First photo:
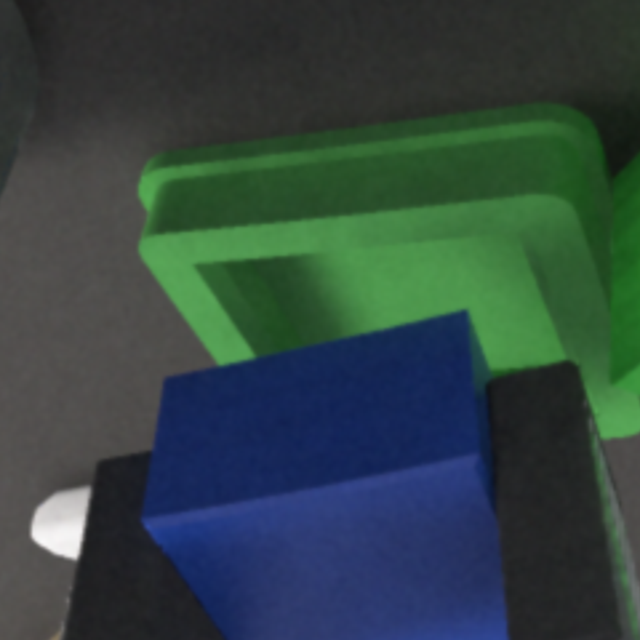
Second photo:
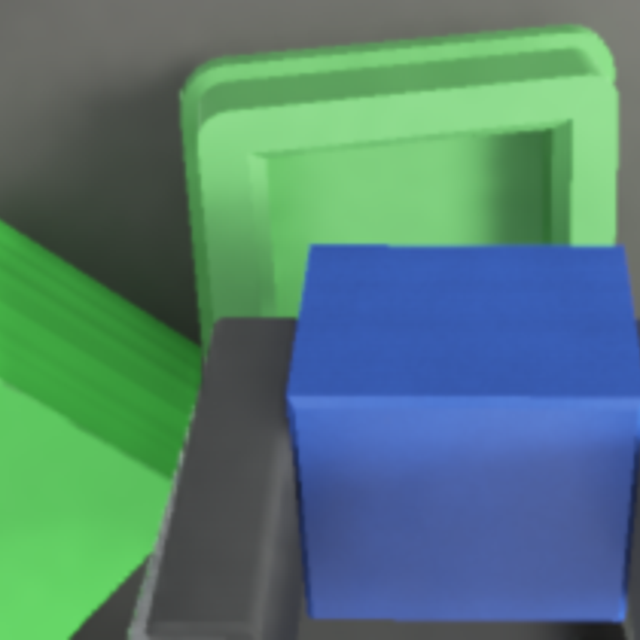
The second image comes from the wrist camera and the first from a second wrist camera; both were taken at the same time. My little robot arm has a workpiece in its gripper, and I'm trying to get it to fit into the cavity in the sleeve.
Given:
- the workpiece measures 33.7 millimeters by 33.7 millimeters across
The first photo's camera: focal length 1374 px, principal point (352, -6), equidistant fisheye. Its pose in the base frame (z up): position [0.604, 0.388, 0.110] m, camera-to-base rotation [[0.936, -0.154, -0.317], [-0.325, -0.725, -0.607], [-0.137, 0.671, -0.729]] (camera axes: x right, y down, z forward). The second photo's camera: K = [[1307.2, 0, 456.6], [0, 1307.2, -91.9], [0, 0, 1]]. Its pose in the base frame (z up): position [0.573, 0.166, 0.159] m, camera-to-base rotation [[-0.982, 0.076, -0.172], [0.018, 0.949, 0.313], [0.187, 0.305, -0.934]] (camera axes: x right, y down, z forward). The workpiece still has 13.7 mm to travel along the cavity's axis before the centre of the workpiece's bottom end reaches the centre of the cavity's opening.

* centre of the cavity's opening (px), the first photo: (406, 346)
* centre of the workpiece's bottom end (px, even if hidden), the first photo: (361, 442)
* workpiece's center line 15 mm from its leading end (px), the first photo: (360, 545)
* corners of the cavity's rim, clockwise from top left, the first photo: (214, 272), (513, 243), (580, 410), (319, 427)
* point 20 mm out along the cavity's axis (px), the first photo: (385, 495)
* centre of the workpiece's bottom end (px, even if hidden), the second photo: (466, 351)
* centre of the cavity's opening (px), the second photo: (418, 277)
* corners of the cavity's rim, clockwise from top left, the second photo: (266, 167), (556, 135), (555, 376), (284, 414)
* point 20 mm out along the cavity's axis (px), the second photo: (448, 381)
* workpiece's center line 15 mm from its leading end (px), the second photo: (466, 463)
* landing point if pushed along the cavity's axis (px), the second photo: (445, 282)
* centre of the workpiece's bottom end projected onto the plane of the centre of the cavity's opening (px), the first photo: (376, 343)

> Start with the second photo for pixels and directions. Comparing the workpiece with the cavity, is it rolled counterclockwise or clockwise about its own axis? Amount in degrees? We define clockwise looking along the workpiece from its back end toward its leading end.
0°

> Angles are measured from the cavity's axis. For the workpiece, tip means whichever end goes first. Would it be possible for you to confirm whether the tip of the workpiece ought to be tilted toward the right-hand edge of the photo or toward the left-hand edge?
It ought to be tilted toward the left-hand edge.

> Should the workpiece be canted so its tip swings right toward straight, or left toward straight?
Left

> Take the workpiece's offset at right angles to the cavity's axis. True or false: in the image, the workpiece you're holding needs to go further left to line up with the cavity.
True

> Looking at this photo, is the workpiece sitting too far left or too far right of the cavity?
It's sitting too far right.

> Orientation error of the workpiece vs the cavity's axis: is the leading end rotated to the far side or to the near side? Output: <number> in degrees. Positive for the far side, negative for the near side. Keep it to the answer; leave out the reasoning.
-8

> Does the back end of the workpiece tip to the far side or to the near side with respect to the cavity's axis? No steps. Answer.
far side
